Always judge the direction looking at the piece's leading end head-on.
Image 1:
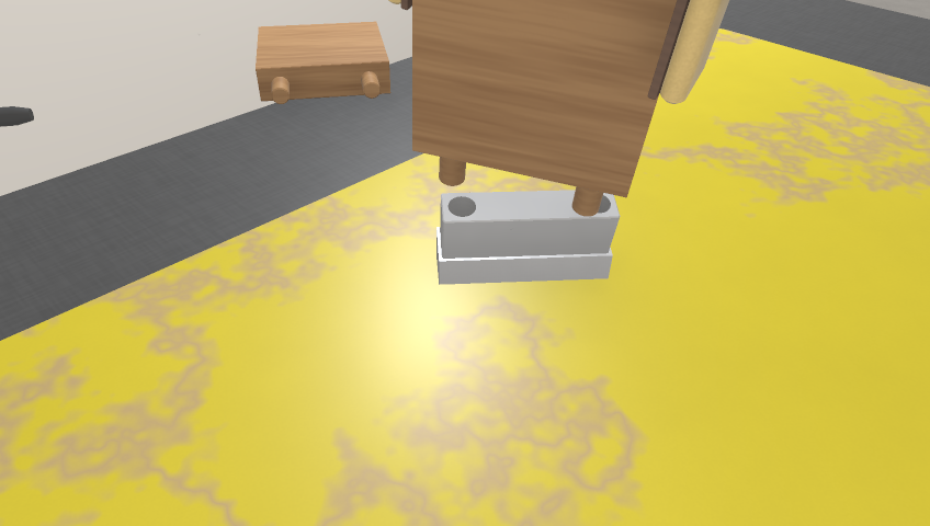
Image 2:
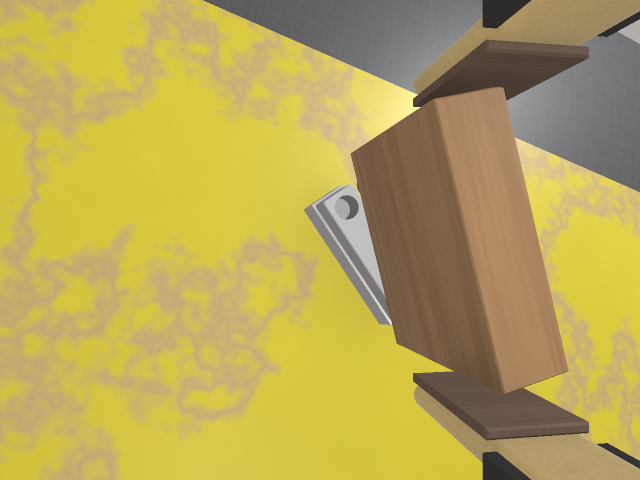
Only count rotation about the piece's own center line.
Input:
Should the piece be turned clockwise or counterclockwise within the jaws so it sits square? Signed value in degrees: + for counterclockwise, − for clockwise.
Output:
14
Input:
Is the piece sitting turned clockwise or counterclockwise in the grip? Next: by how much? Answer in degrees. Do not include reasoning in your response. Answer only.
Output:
14° clockwise
